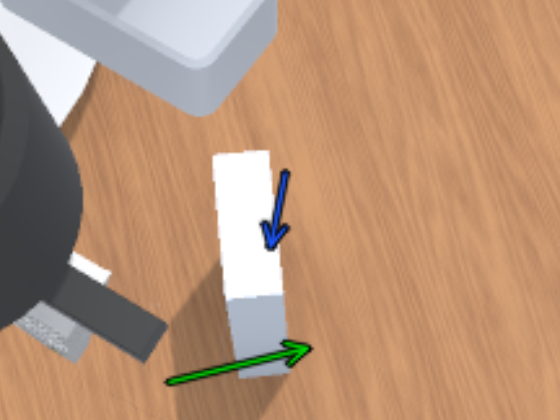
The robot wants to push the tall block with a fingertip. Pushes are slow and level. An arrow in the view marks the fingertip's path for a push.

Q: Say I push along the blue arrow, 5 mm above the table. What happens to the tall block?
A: It slides along with almost no turn.
